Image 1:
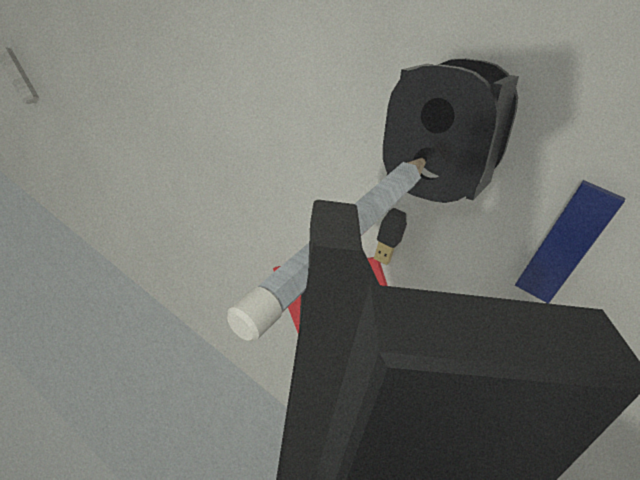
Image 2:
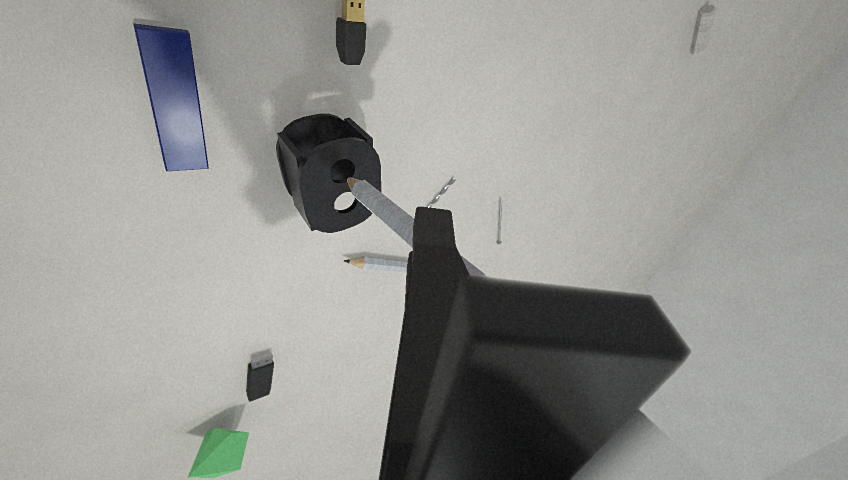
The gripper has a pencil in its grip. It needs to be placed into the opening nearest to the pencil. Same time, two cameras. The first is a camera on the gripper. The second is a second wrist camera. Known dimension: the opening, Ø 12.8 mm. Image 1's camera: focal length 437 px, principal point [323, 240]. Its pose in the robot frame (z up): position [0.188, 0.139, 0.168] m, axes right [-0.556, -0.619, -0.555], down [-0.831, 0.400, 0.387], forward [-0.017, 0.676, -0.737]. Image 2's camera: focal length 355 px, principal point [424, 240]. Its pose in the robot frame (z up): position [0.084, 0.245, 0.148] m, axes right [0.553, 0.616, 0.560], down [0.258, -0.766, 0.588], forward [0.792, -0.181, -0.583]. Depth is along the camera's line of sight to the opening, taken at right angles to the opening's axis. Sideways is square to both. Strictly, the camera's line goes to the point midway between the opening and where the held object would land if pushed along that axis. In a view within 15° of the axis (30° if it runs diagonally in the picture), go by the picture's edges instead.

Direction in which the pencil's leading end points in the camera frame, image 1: [0.57, -0.50, 0.65]
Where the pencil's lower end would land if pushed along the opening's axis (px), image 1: [427, 157]
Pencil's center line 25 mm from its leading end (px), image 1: [395, 185]
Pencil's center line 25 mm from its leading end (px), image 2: [371, 198]
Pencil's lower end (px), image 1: [426, 158]
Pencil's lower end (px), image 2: [346, 177]
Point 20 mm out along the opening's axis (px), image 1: [406, 178]
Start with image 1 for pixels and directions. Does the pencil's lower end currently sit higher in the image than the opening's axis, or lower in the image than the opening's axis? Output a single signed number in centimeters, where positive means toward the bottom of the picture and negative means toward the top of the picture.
-0.3
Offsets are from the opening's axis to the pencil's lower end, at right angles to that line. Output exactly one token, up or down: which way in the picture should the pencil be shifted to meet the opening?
down
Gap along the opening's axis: 0.2 cm
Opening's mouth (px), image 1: [428, 164]
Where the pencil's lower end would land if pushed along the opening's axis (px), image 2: [344, 175]
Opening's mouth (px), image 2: [342, 171]
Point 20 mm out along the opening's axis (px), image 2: [362, 193]
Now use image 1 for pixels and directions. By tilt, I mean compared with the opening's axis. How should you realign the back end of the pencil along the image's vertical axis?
Tilt it up
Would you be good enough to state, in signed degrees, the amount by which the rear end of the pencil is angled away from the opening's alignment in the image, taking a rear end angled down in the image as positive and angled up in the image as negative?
+8.0°
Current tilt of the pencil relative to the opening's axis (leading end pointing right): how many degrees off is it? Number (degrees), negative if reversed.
1.3
